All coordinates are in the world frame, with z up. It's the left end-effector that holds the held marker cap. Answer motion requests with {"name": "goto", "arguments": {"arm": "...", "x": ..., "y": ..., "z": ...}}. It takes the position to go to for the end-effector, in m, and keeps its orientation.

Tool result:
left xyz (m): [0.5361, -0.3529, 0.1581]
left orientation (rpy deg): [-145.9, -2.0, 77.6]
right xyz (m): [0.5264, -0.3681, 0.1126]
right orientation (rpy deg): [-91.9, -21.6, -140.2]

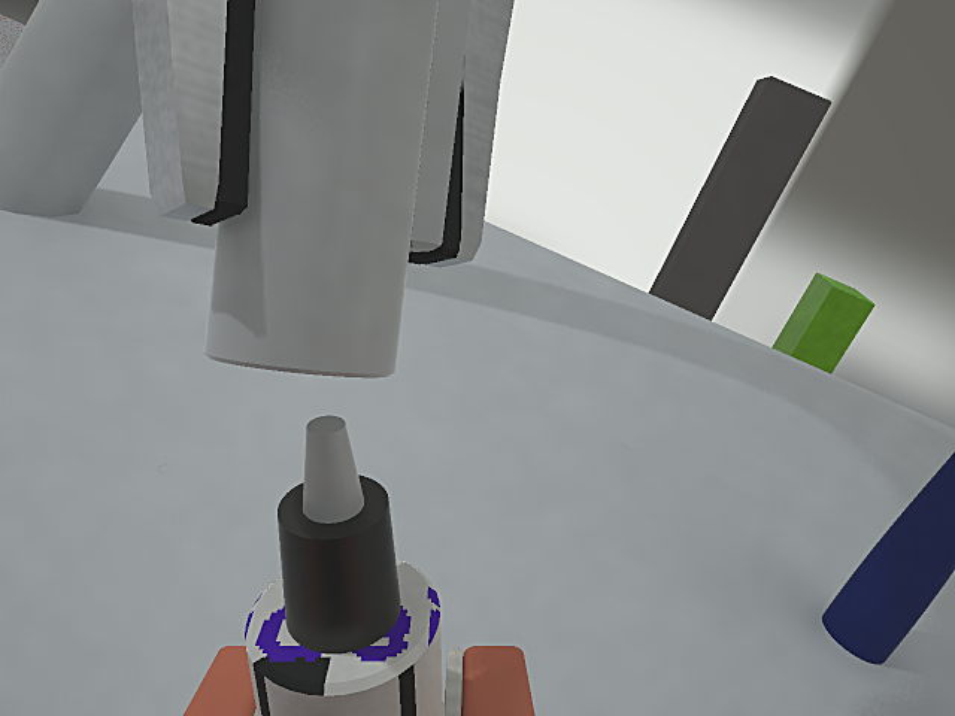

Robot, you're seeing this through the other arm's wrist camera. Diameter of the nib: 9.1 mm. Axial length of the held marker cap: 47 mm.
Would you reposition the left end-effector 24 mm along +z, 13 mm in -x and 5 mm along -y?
{"name": "goto", "arguments": {"arm": "left", "x": 0.5231, "y": -0.3579, "z": 0.1821}}
